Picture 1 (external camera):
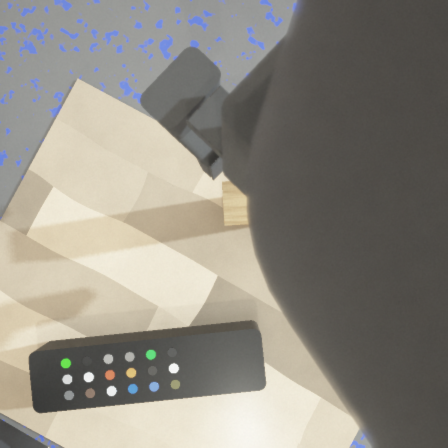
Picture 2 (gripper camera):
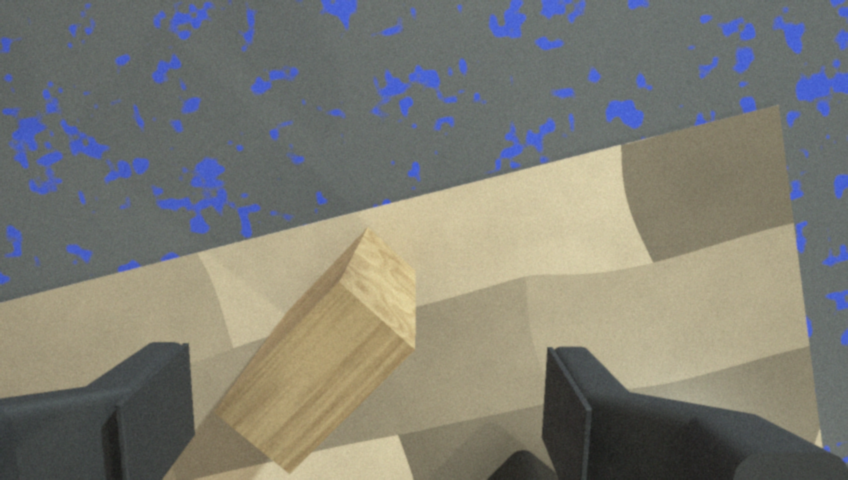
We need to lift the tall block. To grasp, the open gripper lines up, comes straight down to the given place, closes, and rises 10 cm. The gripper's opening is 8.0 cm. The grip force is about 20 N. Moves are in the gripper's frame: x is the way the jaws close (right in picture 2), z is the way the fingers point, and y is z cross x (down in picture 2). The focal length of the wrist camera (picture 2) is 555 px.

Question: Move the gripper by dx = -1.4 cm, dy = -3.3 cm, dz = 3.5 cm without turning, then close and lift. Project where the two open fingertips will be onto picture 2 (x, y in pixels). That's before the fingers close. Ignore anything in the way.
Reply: (185, 221) and (473, 225)

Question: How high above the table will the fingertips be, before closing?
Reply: 4.5 cm

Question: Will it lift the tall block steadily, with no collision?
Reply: No.
